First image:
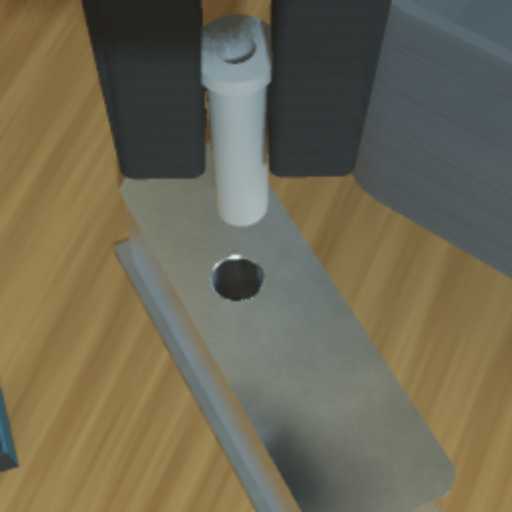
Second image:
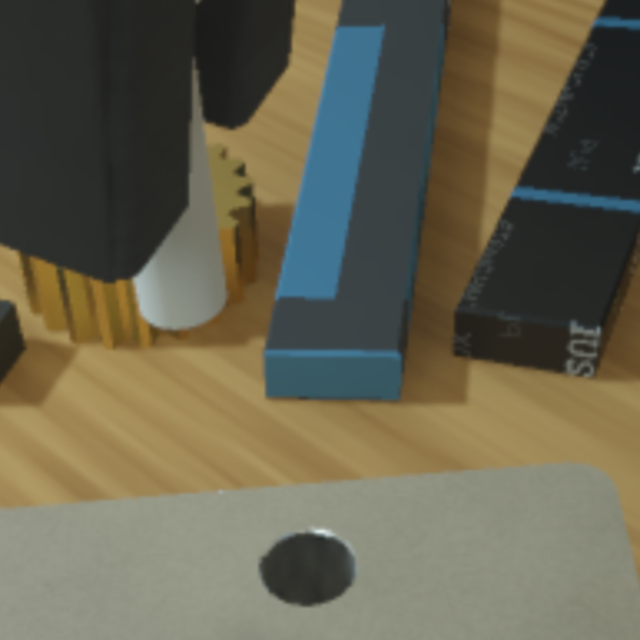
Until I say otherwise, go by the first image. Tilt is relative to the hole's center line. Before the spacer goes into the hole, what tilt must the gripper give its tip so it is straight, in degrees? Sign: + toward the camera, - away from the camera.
+3°

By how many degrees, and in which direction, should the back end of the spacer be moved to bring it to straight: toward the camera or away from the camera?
3°, away from the camera

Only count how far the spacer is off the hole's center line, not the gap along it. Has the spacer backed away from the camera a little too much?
No

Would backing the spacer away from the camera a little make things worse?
No

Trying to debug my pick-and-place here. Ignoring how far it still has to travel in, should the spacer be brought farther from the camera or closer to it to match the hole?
Farther

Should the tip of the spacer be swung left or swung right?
It should be swung left.

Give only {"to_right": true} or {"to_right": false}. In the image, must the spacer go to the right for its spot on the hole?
{"to_right": false}

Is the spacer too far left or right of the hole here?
right

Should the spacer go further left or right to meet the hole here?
left
